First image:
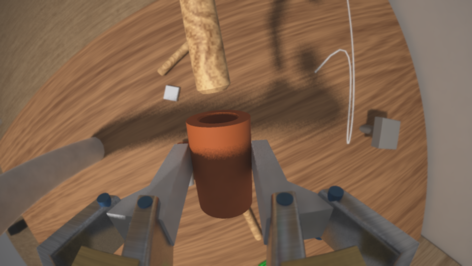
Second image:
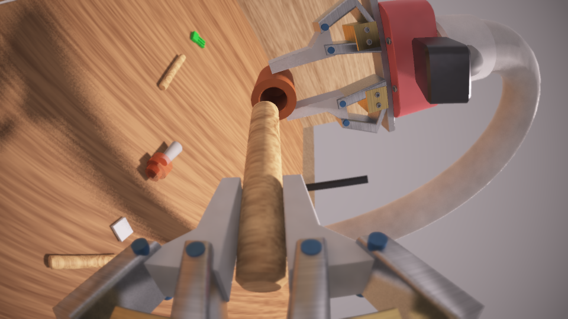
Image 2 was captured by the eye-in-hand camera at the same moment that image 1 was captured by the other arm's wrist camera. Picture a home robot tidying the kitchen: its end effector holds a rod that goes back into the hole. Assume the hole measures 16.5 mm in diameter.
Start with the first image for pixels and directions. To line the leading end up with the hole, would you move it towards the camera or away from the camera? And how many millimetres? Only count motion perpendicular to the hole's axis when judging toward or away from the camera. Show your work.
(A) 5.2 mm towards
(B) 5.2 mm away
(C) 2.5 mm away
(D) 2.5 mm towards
The first image: leading end at (214, 91), hole at (218, 117)
The second image: leading end at (265, 111), hole at (273, 100)
Let g be the gap along the axis, d the offset away from the first image's camera, and s the offset to the right in the first image
s ≈ -0.6 mm
In the first image it looks 11.6 mm out along the axis: 0.97 g + 0.25 d = 11.6
In the second image it looks -4.3 mm across the axis (right is positive): -0.88 d - 0.47 s = -4.3
Solving: g = 10.6 mm, d = 5.2 mm
So: A
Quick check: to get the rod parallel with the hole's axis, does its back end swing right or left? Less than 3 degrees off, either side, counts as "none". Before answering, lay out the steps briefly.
Leading end at (214, 91)
30 mm back along its center line: (201, 24)
If it were straight, that would be at (210, 23)
The difference has a component of 8.7 px left
At about 2.34 px/mm, that's 8.7 / 2.34 = 3.7 mm
Its back end leans asin(3.7 / 30) = 7° that way, so its leading end points right
So: right
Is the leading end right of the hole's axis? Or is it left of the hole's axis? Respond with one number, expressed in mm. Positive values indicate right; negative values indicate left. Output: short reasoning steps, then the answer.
Leading end at (214, 91), hole at (218, 117)
Gap along the axis ≈ 10.7 mm
Pushed straight in, it lands at (216, 114)
Its miss has a component of 1.4 px left
Scale that way ≈ 2.28 px/mm
Offset = 1.4 / 2.28 = 0.6 mm
So: -0.6
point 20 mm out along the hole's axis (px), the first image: (214, 70)
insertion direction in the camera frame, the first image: [0.05, 0.94, 0.34]
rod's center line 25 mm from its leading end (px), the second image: (264, 136)
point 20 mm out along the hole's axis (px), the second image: (272, 113)
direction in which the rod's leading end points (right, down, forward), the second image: [-0.05, -0.66, 0.75]
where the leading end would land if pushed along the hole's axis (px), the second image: (266, 104)
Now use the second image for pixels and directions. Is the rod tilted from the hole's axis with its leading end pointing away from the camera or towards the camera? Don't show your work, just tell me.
towards
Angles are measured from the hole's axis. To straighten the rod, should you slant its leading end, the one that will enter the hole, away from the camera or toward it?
away
